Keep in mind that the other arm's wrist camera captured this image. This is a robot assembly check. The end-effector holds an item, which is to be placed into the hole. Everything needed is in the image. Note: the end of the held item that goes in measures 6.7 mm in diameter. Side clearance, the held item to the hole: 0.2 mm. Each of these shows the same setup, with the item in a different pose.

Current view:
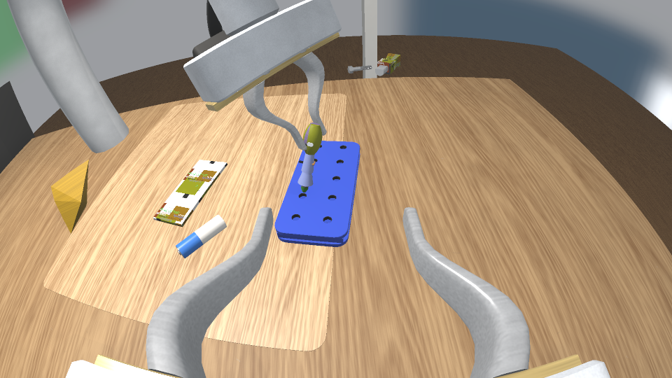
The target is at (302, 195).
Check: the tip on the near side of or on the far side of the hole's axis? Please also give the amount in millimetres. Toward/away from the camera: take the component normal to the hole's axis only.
far side, 3 mm

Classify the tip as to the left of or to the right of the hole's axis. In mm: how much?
right, 2 mm
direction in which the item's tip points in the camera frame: [-0.19, 0.87, 0.46]

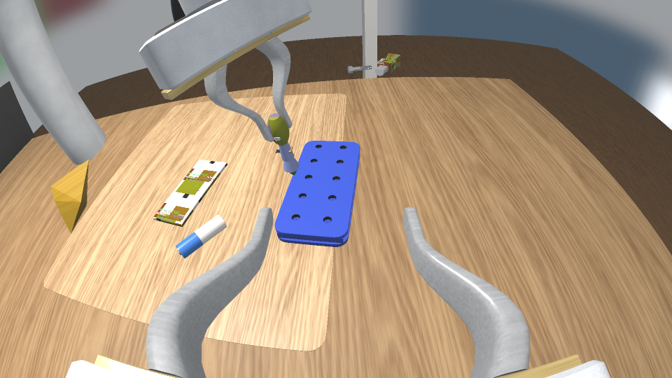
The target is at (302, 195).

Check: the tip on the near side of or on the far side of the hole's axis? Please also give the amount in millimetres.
far side, 9 mm

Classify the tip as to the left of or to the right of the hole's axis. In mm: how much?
left, 4 mm
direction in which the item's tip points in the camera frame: [0.13, 0.63, 0.77]

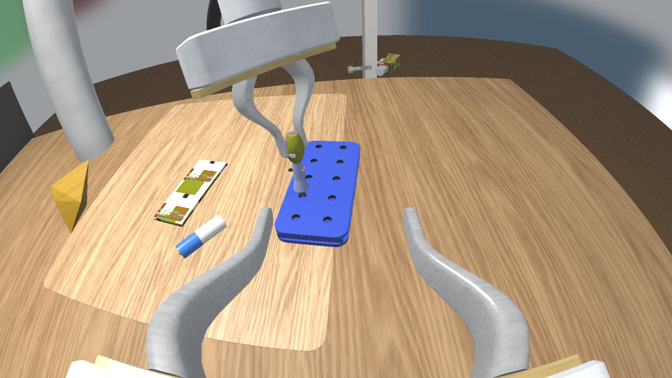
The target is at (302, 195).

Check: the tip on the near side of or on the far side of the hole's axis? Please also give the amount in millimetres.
0 mm

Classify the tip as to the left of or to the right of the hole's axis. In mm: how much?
0 mm
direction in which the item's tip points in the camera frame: [0.05, 0.75, 0.66]

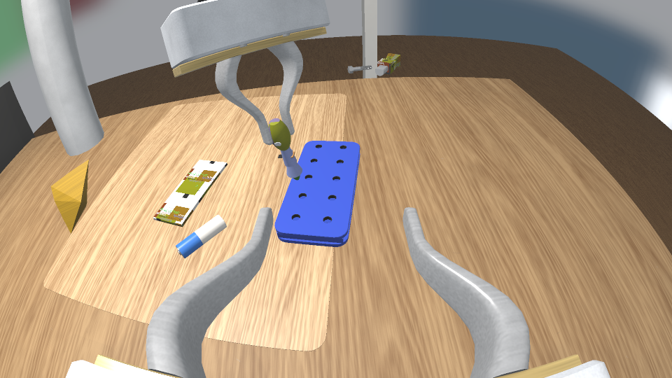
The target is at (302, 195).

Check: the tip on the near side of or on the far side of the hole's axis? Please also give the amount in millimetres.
far side, 2 mm

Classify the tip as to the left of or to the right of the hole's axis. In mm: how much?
left, 2 mm
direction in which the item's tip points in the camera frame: [0.17, 0.63, 0.75]

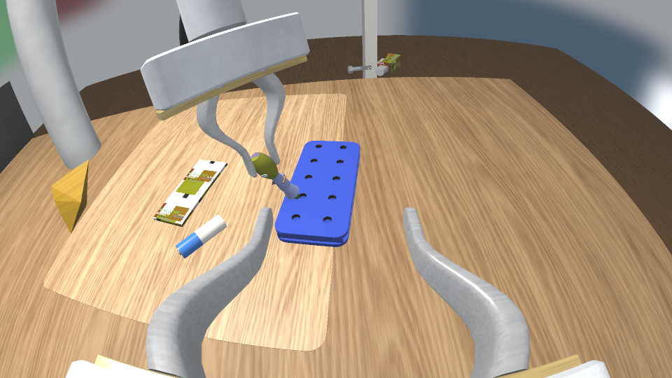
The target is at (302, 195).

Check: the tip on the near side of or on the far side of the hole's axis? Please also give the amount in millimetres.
near side, 3 mm

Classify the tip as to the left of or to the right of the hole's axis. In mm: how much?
left, 4 mm
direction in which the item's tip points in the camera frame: [0.41, 0.51, 0.76]

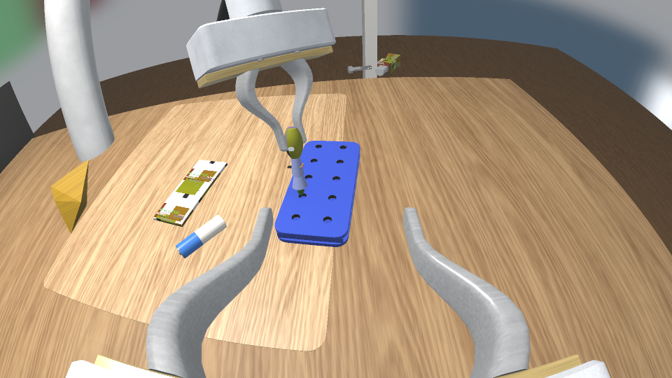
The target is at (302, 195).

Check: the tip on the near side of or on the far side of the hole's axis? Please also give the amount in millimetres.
far side, 2 mm

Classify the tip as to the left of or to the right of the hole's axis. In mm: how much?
left, 1 mm
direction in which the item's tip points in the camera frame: [0.07, 0.85, 0.53]

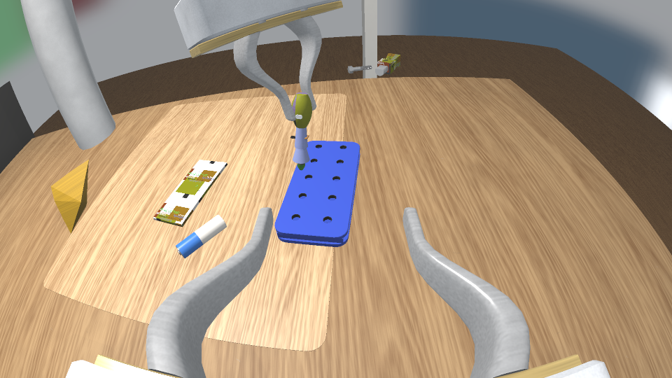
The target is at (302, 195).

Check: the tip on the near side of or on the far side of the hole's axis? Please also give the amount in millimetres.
near side, 4 mm

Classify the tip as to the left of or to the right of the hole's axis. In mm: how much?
right, 3 mm
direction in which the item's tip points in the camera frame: [-0.06, 0.83, 0.55]

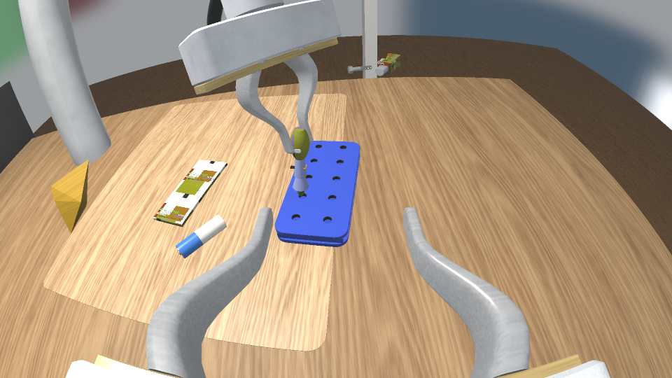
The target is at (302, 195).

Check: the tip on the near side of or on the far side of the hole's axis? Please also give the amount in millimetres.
near side, 4 mm

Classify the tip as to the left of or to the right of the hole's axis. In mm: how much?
left, 1 mm
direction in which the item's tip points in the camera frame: [-0.05, 0.81, 0.59]
